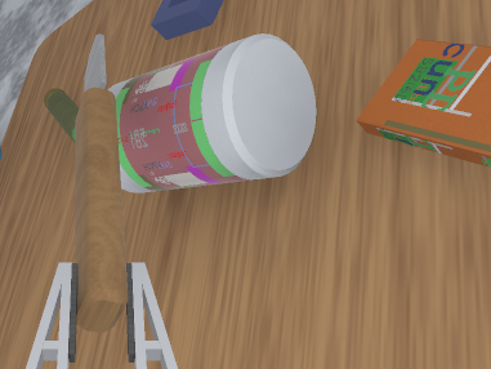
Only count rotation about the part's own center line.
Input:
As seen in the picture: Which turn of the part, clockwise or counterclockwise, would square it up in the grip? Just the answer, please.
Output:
Counterclockwise
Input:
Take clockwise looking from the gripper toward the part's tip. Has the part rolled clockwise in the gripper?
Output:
Yes
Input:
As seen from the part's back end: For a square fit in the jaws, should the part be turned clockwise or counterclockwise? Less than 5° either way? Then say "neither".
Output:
Counterclockwise
